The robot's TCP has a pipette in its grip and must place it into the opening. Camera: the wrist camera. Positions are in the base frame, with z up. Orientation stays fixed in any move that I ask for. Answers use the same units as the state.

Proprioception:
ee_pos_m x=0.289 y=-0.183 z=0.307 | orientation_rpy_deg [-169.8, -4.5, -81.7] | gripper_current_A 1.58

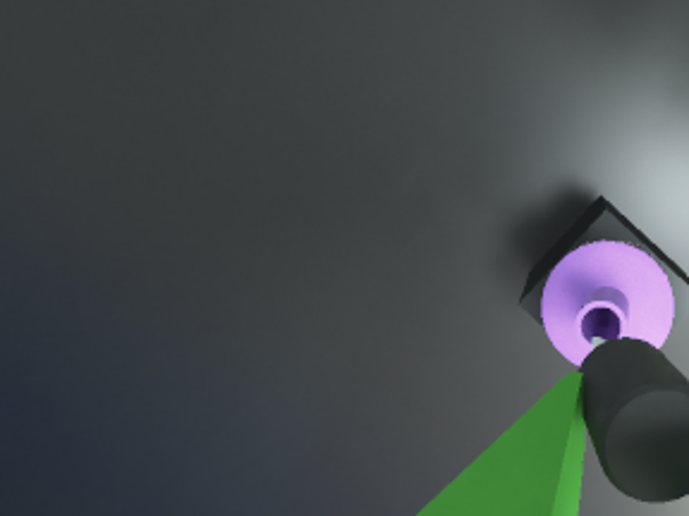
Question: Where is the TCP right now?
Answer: x=0.289 y=-0.183 z=0.307

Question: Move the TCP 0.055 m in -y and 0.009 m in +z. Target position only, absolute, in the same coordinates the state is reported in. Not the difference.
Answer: x=0.289 y=-0.238 z=0.316
